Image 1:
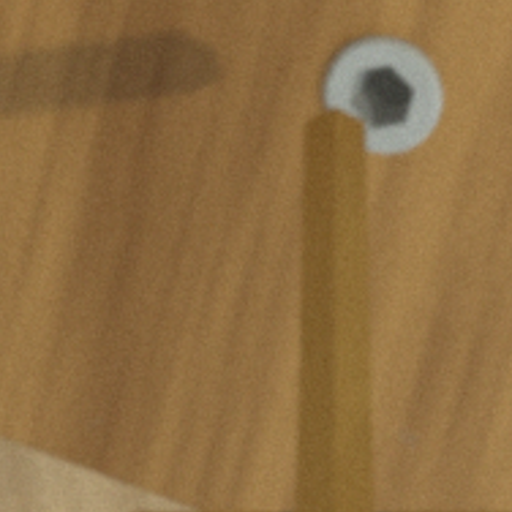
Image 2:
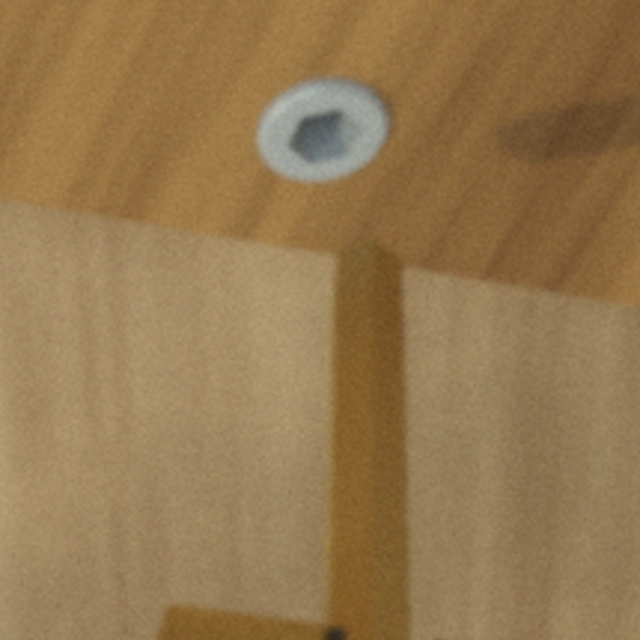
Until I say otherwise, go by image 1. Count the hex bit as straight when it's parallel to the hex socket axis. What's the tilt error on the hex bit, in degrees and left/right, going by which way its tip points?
13° left

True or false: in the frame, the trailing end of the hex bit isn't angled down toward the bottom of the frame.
False

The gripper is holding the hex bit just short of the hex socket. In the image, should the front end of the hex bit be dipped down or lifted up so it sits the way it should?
down

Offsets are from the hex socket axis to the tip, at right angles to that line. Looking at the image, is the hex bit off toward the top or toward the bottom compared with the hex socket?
It's off toward the top of the image.

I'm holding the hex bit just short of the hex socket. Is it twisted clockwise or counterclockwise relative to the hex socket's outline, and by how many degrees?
Counterclockwise, 13 degrees.

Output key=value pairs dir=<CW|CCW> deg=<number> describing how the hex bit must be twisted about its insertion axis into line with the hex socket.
dir=CW deg=13

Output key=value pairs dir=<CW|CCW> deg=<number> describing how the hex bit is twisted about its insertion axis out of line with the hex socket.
dir=CCW deg=13

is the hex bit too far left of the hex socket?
yes

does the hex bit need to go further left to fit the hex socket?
no
